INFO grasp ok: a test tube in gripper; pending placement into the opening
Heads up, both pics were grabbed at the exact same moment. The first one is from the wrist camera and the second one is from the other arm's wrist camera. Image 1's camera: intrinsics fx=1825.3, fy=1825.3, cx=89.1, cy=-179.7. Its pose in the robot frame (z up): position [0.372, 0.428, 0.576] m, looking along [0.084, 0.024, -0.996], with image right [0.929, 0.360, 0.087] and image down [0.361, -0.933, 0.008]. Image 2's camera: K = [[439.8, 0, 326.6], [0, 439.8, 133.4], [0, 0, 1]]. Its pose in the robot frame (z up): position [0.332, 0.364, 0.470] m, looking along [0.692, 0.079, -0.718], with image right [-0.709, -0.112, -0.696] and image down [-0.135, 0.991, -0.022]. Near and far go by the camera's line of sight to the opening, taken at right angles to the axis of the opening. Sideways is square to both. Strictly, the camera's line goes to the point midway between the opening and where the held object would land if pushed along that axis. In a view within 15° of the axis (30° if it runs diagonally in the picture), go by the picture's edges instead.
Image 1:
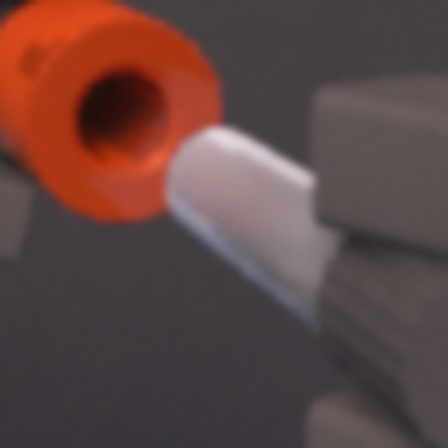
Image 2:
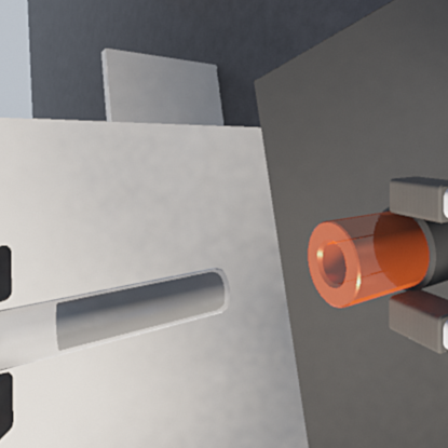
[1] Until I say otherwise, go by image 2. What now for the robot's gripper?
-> It's lined up and straight, so guide it straight in.
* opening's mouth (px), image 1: x=126, y=121
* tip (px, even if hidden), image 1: x=213, y=180
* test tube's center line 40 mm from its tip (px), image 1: x=398, y=305
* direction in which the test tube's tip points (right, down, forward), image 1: [-0.24, -0.02, 0.97]
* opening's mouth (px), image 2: x=331, y=263
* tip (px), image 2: x=221, y=288
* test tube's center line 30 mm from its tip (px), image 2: x=55, y=327
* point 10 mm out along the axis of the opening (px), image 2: x=297, y=271
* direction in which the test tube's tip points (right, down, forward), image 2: [0.80, -0.01, 0.60]
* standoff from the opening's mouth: 29 mm
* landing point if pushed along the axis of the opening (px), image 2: x=331, y=263
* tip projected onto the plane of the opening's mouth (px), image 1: x=126, y=121
